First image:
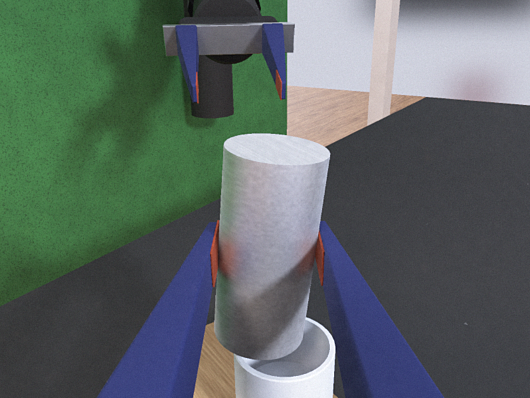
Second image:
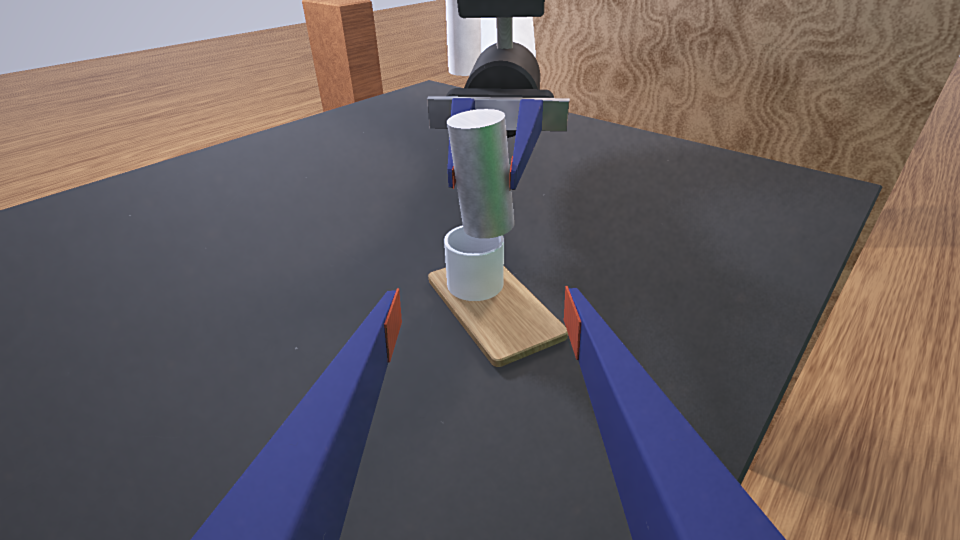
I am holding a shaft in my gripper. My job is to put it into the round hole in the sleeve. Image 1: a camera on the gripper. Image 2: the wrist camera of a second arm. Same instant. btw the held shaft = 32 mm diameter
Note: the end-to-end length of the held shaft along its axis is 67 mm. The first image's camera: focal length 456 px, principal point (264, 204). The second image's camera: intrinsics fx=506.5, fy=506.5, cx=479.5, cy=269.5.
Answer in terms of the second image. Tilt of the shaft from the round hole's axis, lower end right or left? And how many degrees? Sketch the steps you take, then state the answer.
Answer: Lower end at (488, 225)
50 mm back along its center line: (479, 148)
If it were straight, that would be at (488, 148)
The difference has a component of 8.8 px left
At about 1.77 px/mm, that's 8.8 / 1.77 = 5.0 mm
Its back end leans asin(5.0 / 50) = 6° that way, so its lower end points right
Answer: Right, 6 deg
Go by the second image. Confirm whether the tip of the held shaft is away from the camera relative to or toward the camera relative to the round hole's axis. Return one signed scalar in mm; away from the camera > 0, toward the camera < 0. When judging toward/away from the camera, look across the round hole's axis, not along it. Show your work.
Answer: The second image: lower end at (488, 225), round hole at (474, 238)
The first image: lower end at (258, 328), round hole at (284, 343)
Let g be the gap along the axis, d the offset away from the second image's camera, and s the offset to the right in the second image
s ≈ 9.4 mm
In the second image it looks 8.2 mm out along the axis: 0.85 g + 0.53 d - 0.01 s = 8.2
In the first image it looks 5.1 mm out along the axis: 0.77 g - 0.63 d - 0.1 s = 5.1
Solving: g = 8.9 mm, d = 1.3 mm
Answer: +1.3
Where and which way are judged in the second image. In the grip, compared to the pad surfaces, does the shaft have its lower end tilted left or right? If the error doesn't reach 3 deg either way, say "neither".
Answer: Right
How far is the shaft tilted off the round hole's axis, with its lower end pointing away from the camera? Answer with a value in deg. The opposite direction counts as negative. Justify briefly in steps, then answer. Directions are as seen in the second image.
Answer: Lower end at (488, 225)
50 mm back along its center line: (479, 148)
If it were straight, that would be at (488, 148)
The difference has a component of 0.8 px away from the camera
At about 0.67 px/mm, that's 0.8 / 0.67 = 1.2 mm
Its back end leans asin(1.2 / 50) = 1° that way, so its lower end points toward the camera
Answer: -1
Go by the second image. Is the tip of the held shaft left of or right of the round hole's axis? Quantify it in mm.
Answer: Right, 9.4 mm
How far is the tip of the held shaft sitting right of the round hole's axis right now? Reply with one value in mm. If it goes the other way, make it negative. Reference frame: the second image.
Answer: +9.4
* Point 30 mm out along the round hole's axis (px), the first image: (284, 273)
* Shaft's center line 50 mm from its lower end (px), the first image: (271, 200)
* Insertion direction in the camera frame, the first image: [0.02, 0.92, 0.38]
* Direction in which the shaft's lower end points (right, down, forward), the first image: [-0.09, 0.91, 0.39]
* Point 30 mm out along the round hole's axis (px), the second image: (472, 196)
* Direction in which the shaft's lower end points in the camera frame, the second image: [0.12, 0.82, 0.55]
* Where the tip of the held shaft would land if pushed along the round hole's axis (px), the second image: (488, 237)
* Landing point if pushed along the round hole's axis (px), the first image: (259, 348)
